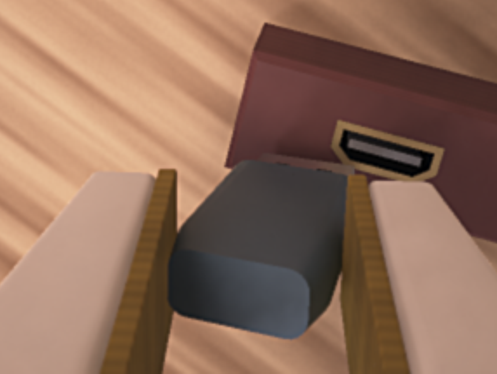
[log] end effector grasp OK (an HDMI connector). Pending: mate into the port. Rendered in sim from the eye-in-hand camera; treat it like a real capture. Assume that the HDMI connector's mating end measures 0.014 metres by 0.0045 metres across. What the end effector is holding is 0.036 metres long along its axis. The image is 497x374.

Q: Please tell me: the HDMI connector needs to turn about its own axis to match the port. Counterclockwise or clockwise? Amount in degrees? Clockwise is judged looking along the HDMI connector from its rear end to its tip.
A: 11° clockwise
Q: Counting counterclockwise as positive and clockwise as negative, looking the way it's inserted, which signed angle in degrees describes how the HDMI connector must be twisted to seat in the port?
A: -11°
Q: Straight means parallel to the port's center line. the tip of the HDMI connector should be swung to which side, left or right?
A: left
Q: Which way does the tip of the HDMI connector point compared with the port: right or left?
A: Right
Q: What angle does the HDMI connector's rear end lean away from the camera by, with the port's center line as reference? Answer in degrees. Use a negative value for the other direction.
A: -8
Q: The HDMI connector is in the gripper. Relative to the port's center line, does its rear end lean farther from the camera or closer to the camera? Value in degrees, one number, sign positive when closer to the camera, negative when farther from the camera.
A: 8
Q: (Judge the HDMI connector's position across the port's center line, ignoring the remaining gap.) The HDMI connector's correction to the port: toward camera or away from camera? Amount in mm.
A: Toward camera, 1.9 mm.
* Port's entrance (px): (384, 154)
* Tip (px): (307, 173)
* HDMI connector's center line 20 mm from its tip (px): (274, 228)
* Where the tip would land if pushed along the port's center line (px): (308, 164)
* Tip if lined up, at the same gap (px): (386, 163)
